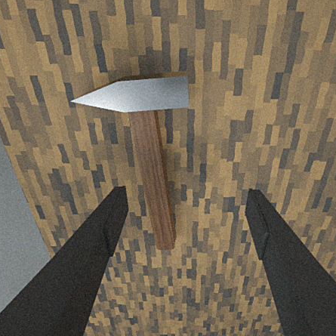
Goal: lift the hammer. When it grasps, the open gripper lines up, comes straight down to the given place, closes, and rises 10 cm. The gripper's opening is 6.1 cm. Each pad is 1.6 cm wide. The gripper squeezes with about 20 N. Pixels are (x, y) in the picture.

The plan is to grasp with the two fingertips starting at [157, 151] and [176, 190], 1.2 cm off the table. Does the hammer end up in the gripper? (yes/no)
no
